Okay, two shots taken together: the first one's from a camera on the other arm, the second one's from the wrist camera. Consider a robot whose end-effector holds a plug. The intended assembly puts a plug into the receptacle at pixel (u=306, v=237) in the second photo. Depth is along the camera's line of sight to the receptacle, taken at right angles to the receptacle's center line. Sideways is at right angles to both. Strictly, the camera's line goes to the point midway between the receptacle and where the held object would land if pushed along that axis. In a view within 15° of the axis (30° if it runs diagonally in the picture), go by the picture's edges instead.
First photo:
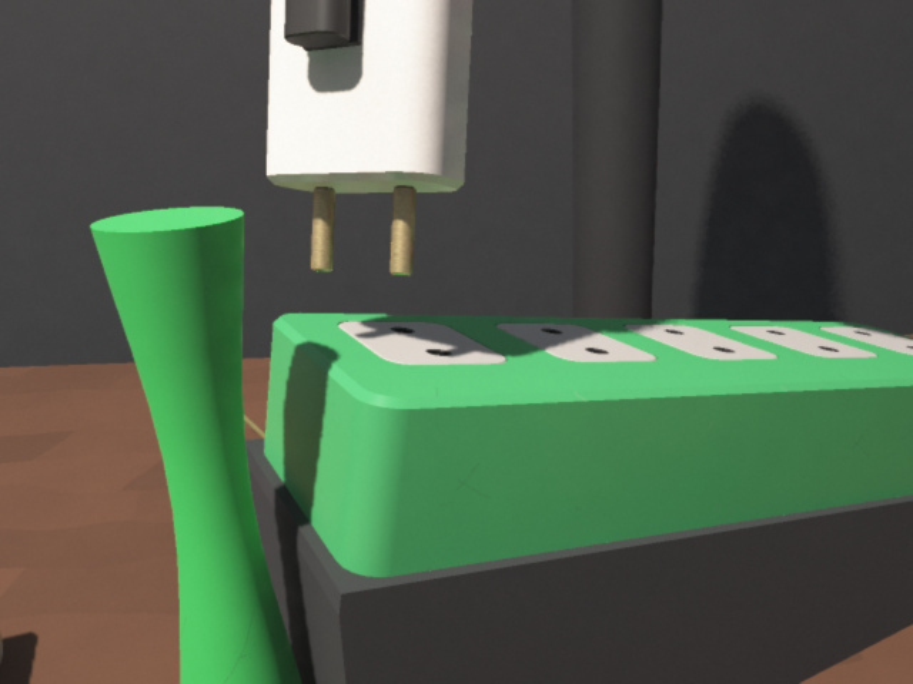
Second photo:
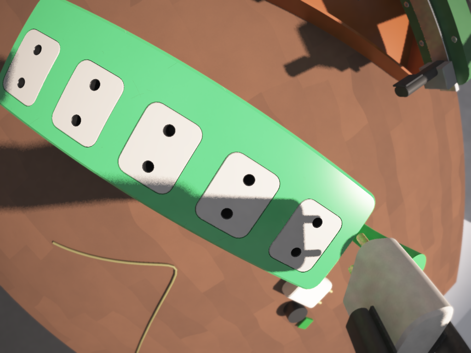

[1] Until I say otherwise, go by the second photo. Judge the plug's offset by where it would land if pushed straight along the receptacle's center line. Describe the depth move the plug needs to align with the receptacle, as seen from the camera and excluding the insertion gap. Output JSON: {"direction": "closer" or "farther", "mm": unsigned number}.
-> {"direction": "closer", "mm": 17.0}
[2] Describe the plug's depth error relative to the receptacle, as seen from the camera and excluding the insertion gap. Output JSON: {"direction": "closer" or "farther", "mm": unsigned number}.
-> {"direction": "farther", "mm": 17.0}
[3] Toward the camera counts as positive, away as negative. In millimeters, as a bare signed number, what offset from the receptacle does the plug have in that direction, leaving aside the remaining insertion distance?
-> -17.0
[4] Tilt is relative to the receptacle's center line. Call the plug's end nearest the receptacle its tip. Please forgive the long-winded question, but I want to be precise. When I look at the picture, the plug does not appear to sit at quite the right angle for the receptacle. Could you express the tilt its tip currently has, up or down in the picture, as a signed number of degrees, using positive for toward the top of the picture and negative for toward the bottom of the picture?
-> +10°
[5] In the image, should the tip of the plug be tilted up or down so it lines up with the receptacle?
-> down
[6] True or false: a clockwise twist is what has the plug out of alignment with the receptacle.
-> False
